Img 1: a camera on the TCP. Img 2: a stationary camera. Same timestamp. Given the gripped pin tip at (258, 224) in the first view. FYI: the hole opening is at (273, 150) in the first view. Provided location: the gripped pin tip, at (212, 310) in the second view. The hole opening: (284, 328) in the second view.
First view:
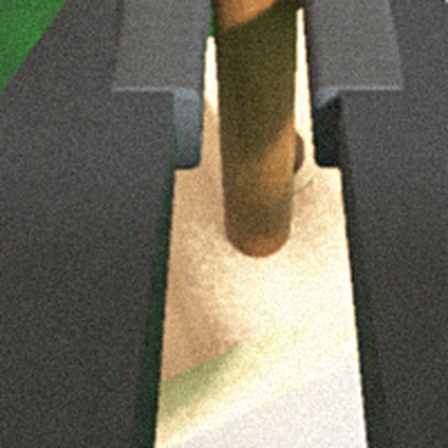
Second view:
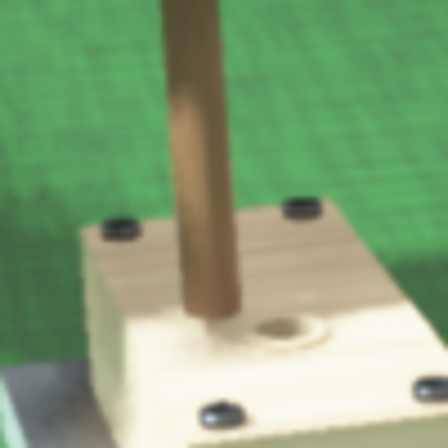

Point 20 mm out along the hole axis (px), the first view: (274, 71)
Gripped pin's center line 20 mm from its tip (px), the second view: (202, 171)
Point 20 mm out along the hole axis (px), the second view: (274, 188)
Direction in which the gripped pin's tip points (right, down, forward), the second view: [0.09, 0.98, 0.16]
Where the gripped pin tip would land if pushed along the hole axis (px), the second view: (213, 321)
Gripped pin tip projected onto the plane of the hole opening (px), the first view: (258, 230)
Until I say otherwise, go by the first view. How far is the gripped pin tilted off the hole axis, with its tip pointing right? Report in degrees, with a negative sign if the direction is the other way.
0
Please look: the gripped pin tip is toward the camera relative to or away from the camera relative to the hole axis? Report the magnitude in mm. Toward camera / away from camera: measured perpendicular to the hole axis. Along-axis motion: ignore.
10 mm toward
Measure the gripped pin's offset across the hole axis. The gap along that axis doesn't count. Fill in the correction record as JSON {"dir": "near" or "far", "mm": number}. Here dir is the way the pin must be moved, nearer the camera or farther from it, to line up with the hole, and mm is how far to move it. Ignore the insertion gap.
{"dir": "far", "mm": 10}
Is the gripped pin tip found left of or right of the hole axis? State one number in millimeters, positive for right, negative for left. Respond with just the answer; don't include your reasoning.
-2
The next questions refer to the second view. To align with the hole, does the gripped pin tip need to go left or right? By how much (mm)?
10 mm right
